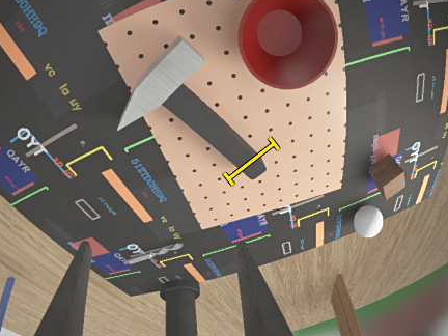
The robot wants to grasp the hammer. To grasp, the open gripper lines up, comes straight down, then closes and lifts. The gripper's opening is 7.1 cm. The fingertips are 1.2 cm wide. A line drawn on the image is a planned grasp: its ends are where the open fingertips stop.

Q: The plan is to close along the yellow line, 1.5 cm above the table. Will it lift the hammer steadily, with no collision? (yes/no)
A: no
